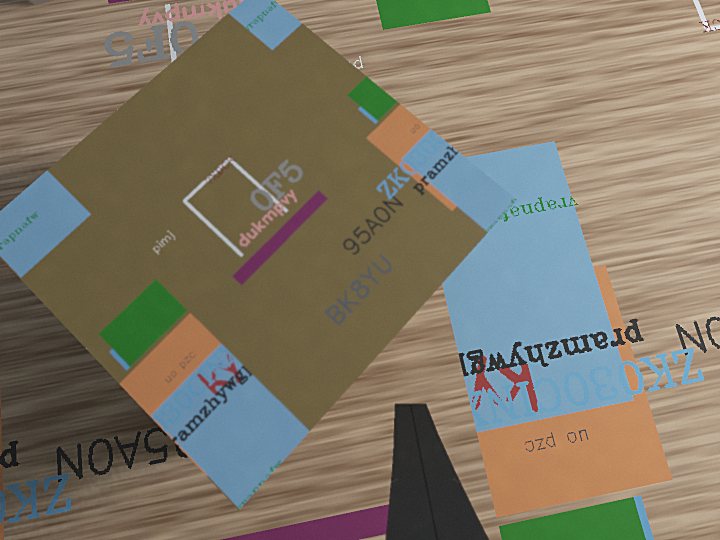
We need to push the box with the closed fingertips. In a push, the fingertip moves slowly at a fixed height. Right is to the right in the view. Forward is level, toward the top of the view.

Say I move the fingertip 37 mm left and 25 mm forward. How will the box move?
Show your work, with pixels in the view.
The push goes from (409, 416) to (288, 332).
In the view, it goes mostly left.
The center of mass is at (281, 258). Projected to the push's height, it's at (277, 253).
The push's line passes below the center of mass.
Pushing left, below the center of mass, turns it clockwise.
Answer: It slides, and turns clockwise by about 15° (seen from above).
